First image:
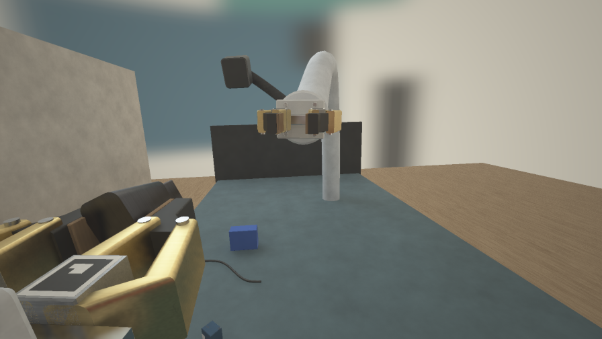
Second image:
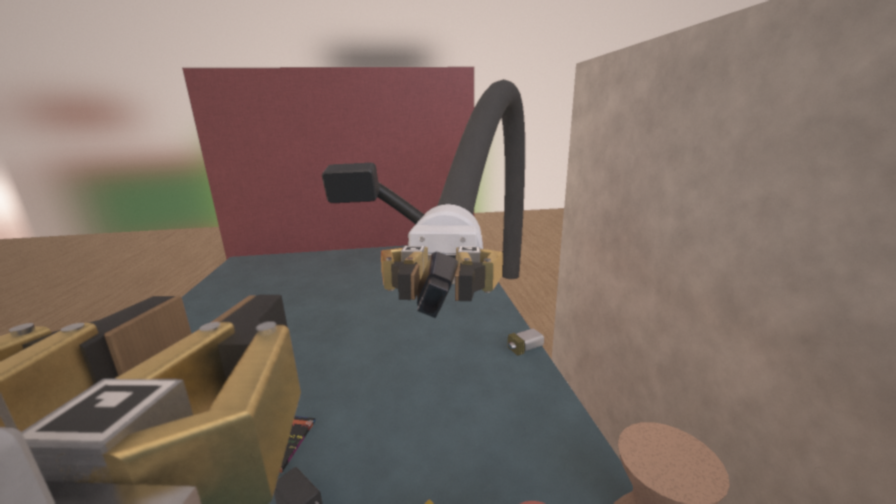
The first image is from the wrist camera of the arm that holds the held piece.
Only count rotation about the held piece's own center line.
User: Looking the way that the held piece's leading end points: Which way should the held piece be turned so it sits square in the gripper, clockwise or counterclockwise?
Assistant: clockwise
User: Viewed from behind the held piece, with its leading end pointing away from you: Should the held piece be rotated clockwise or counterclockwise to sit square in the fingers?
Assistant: clockwise
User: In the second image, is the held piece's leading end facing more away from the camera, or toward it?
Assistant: toward
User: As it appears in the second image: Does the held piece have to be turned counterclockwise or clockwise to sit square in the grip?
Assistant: counterclockwise
